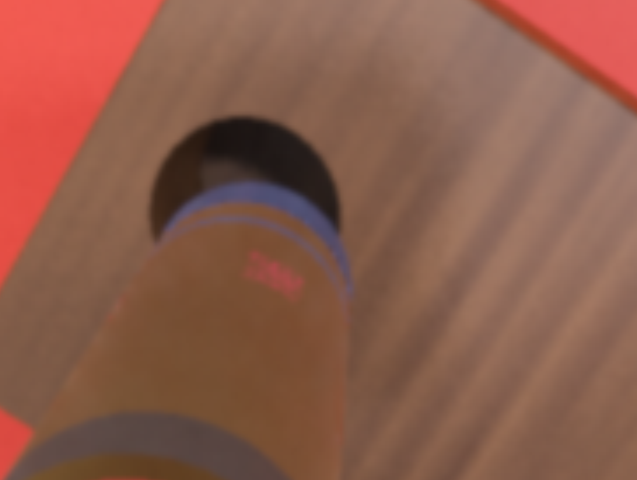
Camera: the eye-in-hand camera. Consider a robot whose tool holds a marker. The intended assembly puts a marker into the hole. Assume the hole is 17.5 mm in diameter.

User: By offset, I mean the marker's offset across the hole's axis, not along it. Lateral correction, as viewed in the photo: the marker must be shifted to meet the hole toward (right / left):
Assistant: Left

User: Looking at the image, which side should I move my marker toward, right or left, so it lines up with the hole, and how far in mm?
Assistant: Left, 2.1 mm

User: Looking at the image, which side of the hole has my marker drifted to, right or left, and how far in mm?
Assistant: Right, 2.1 mm

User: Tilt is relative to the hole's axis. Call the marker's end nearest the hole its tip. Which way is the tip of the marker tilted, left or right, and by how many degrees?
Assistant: Left, 3 degrees

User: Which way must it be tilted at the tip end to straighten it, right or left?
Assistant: right

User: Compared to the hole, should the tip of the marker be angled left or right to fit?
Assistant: Right.

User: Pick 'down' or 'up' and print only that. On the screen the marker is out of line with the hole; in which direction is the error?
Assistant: down
